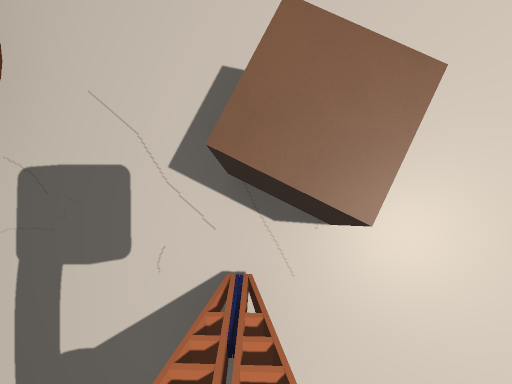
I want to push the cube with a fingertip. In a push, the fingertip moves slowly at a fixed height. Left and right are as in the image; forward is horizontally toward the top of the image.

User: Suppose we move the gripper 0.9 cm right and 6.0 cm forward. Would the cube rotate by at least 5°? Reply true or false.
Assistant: true

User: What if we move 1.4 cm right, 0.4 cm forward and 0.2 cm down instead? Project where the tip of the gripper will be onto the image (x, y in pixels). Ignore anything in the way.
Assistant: (272, 269)

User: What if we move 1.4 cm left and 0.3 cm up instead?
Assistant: (205, 282)

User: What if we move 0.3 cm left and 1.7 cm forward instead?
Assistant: (233, 239)
